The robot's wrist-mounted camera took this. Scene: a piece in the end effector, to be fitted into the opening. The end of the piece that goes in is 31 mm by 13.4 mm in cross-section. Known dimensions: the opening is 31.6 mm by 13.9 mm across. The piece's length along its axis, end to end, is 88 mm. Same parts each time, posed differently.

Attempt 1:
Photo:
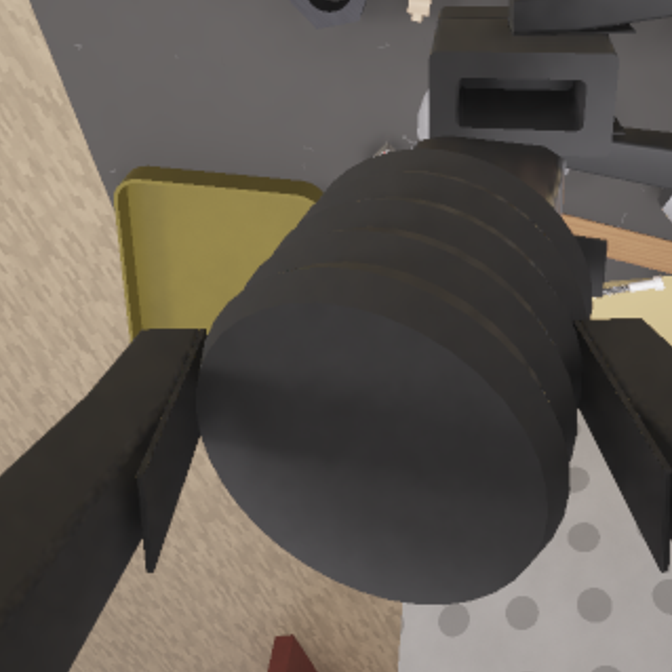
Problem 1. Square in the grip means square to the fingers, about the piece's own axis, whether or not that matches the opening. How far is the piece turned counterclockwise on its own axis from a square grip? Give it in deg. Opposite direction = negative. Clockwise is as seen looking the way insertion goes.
-1

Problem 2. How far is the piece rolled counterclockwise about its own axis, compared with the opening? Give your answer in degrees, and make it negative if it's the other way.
0

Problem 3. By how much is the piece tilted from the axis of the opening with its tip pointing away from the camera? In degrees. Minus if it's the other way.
4

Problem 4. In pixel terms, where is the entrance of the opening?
(519,104)

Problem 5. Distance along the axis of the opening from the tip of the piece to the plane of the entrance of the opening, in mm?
32.2 mm

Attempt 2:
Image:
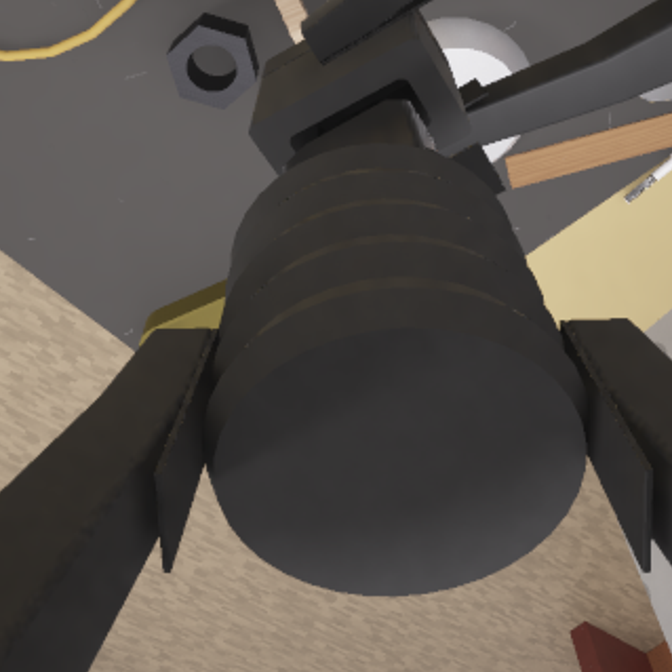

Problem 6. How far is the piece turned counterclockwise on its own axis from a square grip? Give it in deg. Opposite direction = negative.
28

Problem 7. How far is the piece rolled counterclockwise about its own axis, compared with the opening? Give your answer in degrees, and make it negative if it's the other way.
0

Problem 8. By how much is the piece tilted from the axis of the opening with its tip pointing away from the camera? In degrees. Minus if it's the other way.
1

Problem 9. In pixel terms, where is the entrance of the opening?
(359,131)

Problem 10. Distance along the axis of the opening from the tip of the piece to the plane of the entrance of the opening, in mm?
7.4 mm

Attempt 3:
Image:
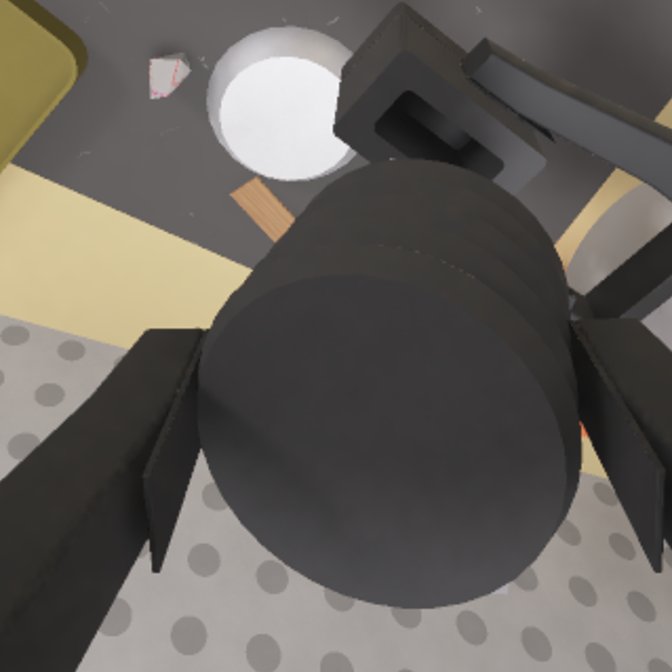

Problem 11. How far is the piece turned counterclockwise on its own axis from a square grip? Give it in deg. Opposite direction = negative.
-22

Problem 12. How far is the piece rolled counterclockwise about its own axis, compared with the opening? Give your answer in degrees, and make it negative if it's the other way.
21

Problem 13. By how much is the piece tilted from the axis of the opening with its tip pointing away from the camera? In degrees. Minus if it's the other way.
12

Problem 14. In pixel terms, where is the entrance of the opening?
(439,146)

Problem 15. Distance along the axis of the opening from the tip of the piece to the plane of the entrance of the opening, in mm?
15.6 mm

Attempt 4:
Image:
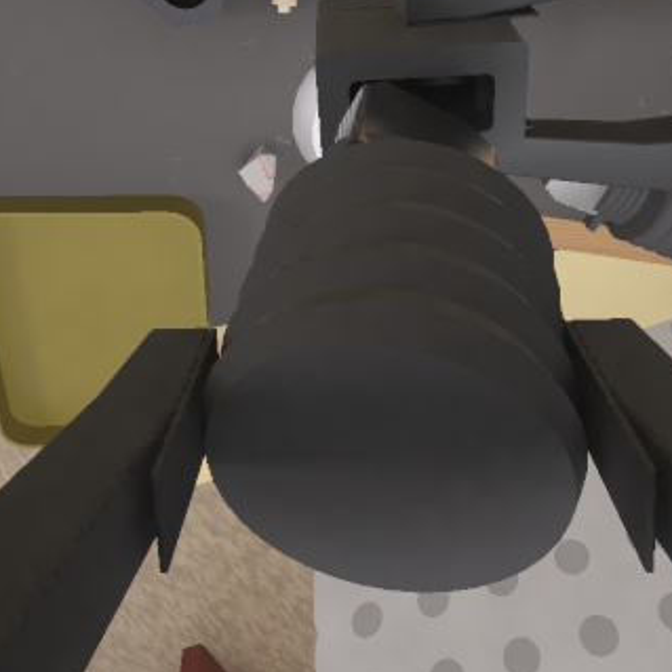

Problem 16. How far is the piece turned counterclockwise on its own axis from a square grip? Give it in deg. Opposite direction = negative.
-29

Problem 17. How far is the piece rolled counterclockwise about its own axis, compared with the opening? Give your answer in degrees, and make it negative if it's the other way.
-30

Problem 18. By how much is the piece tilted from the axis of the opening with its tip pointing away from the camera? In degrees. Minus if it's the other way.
-1

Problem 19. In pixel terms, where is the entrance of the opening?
(421,106)

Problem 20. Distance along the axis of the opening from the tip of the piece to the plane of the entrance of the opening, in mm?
1.9 mm

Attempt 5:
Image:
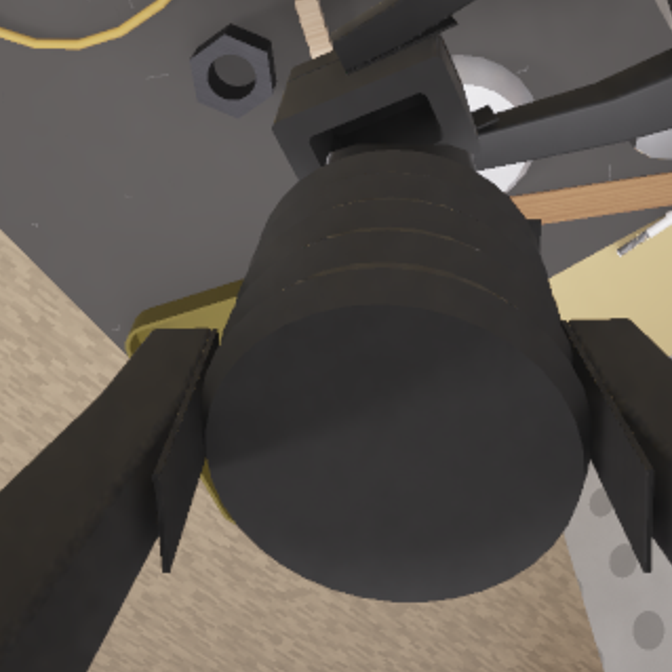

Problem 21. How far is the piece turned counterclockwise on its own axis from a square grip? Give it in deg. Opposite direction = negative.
0

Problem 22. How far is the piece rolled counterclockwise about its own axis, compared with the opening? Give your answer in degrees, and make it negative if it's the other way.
-22

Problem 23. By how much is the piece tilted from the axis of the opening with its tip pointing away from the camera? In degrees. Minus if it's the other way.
4

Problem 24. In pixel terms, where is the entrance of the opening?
(375,138)

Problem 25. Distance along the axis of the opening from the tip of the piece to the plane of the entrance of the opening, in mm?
17.4 mm
